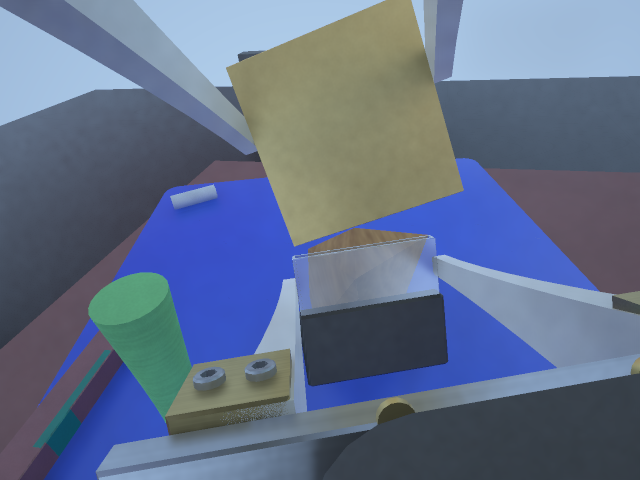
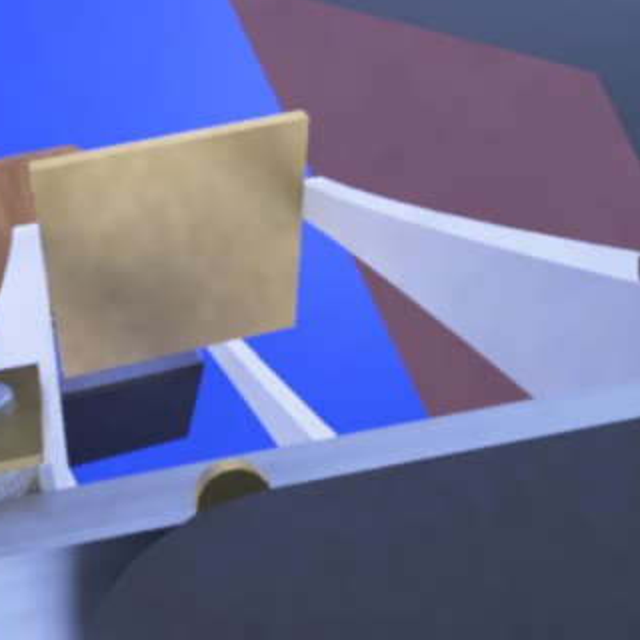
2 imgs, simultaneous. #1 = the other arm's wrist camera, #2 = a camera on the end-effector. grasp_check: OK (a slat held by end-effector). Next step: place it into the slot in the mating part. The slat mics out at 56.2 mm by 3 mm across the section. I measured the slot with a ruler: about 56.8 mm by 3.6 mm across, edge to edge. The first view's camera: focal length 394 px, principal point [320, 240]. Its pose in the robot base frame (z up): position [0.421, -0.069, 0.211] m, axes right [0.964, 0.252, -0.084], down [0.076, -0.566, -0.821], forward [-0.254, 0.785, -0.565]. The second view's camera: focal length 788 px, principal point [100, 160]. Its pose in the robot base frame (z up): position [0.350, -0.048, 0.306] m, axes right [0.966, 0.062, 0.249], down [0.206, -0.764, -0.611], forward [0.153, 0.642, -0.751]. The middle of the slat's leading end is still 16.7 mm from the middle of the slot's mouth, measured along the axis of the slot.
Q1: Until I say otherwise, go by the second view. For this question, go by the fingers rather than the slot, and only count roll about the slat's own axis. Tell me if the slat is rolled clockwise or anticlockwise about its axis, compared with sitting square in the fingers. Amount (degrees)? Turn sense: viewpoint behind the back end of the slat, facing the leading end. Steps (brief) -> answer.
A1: Across its leading end, its midline runs from [63, 374] to [292, 322]
Square in the fingers, that would run from [62, 369] to [294, 327]
So it's rolled about 3° anticlockwise
Answer: anticlockwise, 3°

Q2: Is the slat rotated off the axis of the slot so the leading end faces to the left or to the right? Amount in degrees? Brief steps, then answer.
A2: Leading end at [180, 348]
50 mm back along its center line: [171, 175]
If it were straight, that would be at [218, 166]
The difference has a component of 44.6 px to the left
At about 4.96 px/mm, that's 44.6 / 4.96 = 9.0 mm
Its back end leans asin(9.0 / 50) = 10° that way, so its leading end points to the right
Answer: right, 10°

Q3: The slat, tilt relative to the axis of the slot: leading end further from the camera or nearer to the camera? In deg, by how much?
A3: further, 6°

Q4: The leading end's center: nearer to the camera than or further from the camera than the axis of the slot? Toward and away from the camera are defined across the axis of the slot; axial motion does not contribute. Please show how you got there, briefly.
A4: The second view: leading end at [180, 348], slot at [118, 311]
The first view: leading end at [375, 219], slot at [363, 246]
Let g be the gap along the axis, d the offset away from the second view's camera, and s the offset to the right in the second view
s ≈ 17.2 mm
In the second view it looks -6.0 mm out along the axis: 0.76 g + 0.64 d - 0.03 s = -6.0
In the first view it looks 8.4 mm out along the axis: 0.97 g + 0.22 d - 0.09 s = 8.4
Solving: g = 16.7 mm, d = -28.4 mm
Answer: nearer

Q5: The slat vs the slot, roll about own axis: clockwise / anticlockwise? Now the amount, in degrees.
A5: clockwise, 10°

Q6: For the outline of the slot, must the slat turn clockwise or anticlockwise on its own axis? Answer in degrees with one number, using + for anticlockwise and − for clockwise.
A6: +10
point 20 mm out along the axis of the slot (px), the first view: [357, 198]
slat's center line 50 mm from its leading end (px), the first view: [323, 61]
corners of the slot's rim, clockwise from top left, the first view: [294, 256], [428, 235], [431, 237], [295, 258]
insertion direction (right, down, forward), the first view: [0.14, 0.97, 0.21]
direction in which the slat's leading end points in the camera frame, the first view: [0.34, 0.92, 0.21]
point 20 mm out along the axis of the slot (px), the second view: [126, 254]
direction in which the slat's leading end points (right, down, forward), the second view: [0.09, 0.83, 0.55]
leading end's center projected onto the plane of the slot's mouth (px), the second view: [169, 398]
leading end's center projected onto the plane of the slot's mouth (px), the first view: [381, 268]

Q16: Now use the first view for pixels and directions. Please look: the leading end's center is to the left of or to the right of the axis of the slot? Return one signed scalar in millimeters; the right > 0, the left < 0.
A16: +5.7

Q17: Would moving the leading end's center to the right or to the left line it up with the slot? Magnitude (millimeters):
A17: left, 5.7 mm
